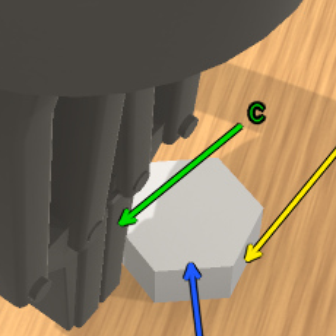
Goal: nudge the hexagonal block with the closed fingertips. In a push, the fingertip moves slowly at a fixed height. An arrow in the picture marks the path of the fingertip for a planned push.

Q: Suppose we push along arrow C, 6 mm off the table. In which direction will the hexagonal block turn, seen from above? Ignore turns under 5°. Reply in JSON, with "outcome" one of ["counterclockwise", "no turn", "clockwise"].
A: {"outcome": "counterclockwise"}
